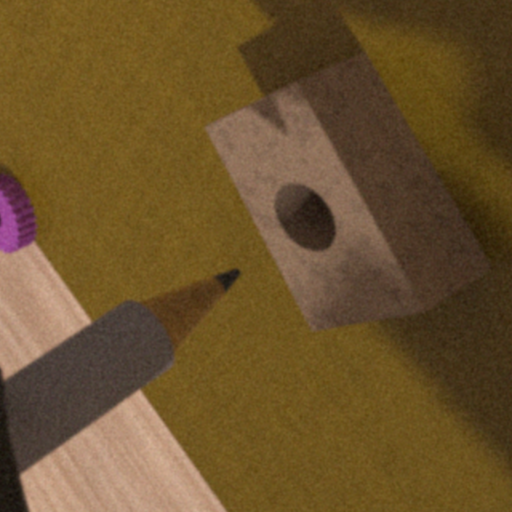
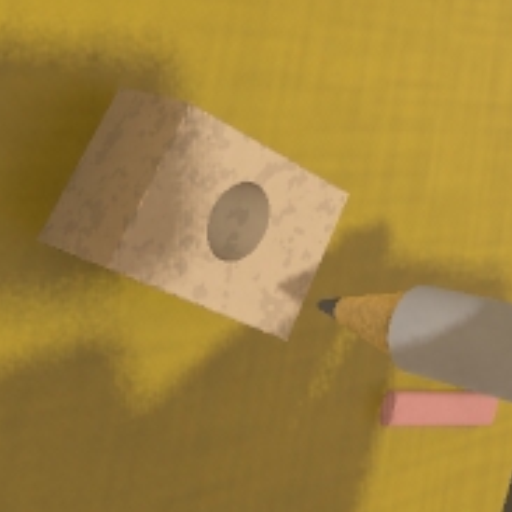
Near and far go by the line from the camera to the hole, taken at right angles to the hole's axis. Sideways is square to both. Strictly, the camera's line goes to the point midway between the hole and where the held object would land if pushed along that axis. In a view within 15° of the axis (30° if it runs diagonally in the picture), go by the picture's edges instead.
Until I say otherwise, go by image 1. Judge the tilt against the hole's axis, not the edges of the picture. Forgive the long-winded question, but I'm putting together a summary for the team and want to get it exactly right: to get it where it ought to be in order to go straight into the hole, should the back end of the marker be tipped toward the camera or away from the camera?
Toward
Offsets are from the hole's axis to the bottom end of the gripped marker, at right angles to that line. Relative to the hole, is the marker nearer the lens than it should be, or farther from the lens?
Nearer
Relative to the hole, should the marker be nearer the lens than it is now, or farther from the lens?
Farther
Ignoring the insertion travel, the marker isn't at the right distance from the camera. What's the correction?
Move it farther from the camera.
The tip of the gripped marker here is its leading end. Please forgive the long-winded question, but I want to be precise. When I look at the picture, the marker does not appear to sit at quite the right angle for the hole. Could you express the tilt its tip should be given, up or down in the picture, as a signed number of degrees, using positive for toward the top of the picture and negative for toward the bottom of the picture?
-4.4°
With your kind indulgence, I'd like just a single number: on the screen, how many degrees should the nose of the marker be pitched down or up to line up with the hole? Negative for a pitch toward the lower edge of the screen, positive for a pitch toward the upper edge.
-4.4°
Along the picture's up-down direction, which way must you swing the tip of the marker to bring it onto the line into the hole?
Downward
